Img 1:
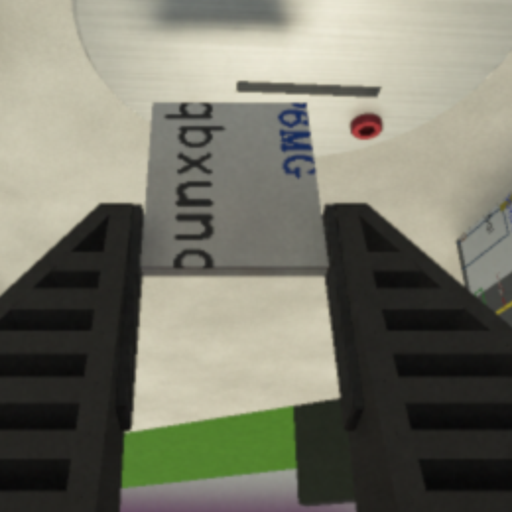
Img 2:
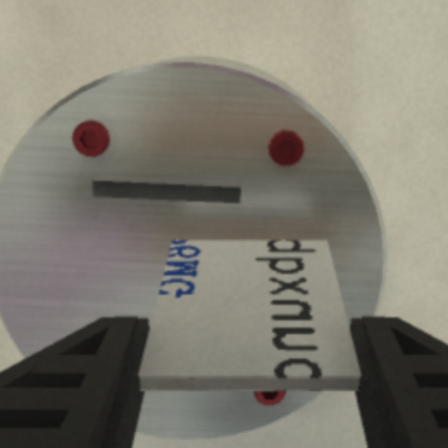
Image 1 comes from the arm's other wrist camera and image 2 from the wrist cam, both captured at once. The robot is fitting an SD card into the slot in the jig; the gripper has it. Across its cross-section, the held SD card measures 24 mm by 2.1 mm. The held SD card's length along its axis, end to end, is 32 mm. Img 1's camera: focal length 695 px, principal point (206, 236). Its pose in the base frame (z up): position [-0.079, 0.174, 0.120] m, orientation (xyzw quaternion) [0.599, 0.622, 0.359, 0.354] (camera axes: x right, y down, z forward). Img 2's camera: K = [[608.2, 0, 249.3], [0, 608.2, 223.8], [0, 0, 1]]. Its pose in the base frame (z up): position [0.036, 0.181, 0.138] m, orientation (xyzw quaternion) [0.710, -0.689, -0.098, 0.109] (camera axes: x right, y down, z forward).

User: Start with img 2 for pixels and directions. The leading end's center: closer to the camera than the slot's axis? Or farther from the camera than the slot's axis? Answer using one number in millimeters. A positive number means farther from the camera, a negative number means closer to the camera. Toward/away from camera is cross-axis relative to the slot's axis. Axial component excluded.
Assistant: +3

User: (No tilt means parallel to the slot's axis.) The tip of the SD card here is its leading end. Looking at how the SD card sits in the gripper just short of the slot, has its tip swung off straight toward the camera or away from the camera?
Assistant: Its tip has swung 9° toward the camera.

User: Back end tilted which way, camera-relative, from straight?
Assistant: Away from the camera.

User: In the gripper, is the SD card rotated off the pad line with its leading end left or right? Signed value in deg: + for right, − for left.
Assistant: 0

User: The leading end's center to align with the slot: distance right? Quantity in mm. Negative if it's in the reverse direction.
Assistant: -15

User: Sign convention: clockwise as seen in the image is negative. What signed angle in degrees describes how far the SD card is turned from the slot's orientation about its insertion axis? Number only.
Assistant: 3
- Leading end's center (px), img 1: (229, 106)
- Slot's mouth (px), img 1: (308, 89)
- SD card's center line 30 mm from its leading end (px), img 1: (234, 260)
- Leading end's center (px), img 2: (249, 245)
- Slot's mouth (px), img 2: (166, 192)
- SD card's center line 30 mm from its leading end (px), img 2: (249, 372)
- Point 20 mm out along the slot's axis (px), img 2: (149, 227)
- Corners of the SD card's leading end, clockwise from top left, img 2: (172, 239), (327, 239), (326, 251), (172, 251)
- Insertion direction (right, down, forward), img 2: [-0.01, -0.29, 0.96]
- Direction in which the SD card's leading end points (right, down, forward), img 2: [0.00, -0.44, 0.90]
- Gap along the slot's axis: 9 mm
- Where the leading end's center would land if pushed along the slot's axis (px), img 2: (249, 228)
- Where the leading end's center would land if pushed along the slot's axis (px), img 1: (228, 62)
